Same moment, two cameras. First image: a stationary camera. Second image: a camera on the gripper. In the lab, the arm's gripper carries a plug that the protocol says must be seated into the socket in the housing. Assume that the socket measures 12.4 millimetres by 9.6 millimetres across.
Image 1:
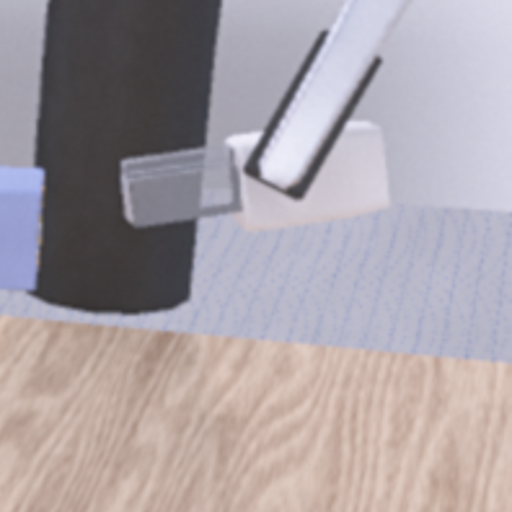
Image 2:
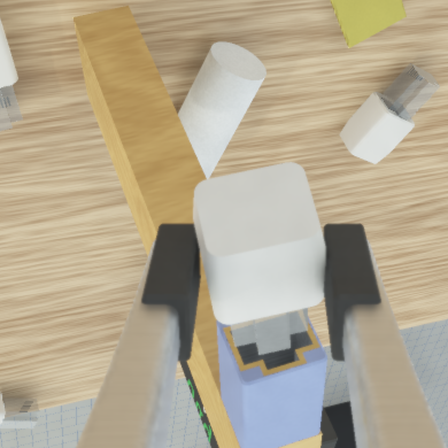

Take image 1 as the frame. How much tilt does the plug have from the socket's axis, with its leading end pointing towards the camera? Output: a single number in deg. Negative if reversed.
4
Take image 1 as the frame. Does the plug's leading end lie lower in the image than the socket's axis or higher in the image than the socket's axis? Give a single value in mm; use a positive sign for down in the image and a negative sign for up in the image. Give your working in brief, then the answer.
Leading end at (127, 200), socket at (39, 229)
Gap along the axis ≈ 12.0 mm
Pushed straight in, it lands at (41, 196)
Its miss has a component of 33.5 px up in the image
Scale that way ≈ 6.99 px/mm
Offset = 33.5 / 6.99 = 4.8 mm
=> -4.8
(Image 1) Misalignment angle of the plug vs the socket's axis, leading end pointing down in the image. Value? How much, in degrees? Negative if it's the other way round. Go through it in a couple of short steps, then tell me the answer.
Leading end at (127, 200)
30 mm back along its center line: (344, 168)
If it were straight, that would be at (346, 210)
The difference has a component of 41.7 px up in the image
At about 7.15 px/mm, that's 41.7 / 7.15 = 5.8 mm
Its tail end leans asin(5.8 / 30) = 11° that way, so its leading end points down in the image
=> 11
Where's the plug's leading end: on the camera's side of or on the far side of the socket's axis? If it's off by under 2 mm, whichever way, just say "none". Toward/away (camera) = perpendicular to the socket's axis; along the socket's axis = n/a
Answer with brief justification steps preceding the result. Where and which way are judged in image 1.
Image 1: leading end at (127, 200), socket at (39, 229)
Image 2: leading end at (267, 320), socket at (271, 337)
Let g be the gap along the axis, d the offset away from image 1's camera, and s the offset downward in image 1
s ≈ -4.8 mm
In image 1 it looks 12.0 mm out along the axis: 1.0 g + 0.02 d = 12.0
In image 2 it looks -0.7 mm across the axis (right is positive): -0.99 d - 0.13 s = -0.7
Solving: g = 12.0 mm, d = 1.3 mm
=> none
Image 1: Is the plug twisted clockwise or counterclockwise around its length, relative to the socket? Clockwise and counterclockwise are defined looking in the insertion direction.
clockwise
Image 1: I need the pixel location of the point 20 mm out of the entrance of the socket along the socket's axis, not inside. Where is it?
(182, 236)
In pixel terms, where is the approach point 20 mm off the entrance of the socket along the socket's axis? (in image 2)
(272, 264)
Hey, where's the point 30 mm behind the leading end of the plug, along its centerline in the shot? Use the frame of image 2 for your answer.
(257, 226)
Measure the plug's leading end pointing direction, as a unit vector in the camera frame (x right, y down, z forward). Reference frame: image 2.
[0.04, 0.44, 0.90]
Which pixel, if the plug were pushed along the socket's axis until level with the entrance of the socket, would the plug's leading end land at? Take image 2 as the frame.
(266, 362)
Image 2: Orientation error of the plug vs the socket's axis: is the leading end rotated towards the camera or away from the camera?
away
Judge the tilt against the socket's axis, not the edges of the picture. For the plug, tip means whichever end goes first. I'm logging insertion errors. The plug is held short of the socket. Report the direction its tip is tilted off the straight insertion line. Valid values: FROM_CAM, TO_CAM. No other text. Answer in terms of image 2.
FROM_CAM
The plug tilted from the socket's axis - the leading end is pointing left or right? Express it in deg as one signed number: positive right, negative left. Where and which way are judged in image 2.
2
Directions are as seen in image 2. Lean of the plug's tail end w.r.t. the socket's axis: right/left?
left
